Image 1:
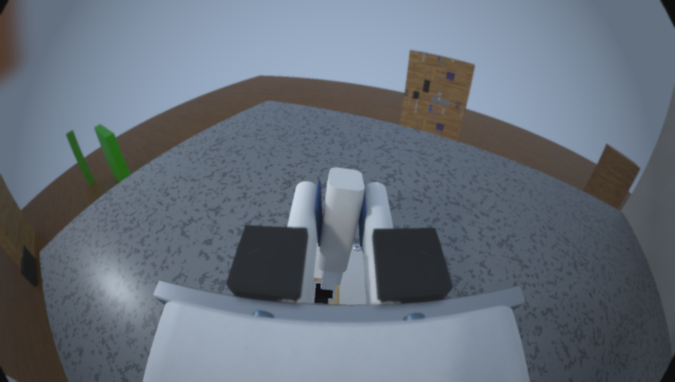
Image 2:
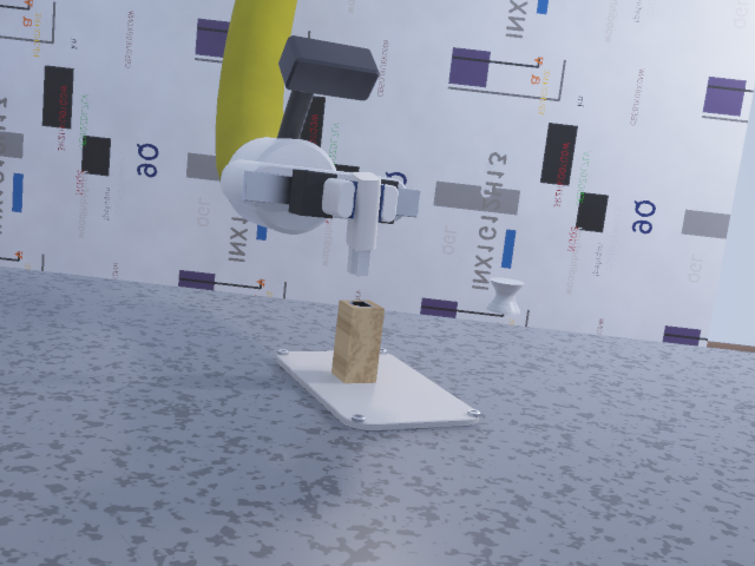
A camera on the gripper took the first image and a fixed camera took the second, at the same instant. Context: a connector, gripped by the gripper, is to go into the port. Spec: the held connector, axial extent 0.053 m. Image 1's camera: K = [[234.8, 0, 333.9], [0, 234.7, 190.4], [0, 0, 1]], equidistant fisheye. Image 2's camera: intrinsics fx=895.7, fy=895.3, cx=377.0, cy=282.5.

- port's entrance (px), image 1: (321, 293)
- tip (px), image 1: (328, 280)
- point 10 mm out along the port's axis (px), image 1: (321, 284)
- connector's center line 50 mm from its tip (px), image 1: (344, 186)
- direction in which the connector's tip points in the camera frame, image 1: [-0.13, 0.87, 0.48]
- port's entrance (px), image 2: (361, 304)
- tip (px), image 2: (358, 272)
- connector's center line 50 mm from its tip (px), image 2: (365, 181)
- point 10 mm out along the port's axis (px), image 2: (363, 286)
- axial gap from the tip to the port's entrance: 17.2 mm
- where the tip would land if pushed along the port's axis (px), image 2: (354, 303)
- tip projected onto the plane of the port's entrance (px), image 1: (328, 295)
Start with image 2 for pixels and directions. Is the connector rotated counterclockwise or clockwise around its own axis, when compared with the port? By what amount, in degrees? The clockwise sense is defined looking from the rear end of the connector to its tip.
0°
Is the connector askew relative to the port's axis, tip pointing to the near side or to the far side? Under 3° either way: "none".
far side
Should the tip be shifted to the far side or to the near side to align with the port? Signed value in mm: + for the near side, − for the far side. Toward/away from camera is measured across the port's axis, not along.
-0.2
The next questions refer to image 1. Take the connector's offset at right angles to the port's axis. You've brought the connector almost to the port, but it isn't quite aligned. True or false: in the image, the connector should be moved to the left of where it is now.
True
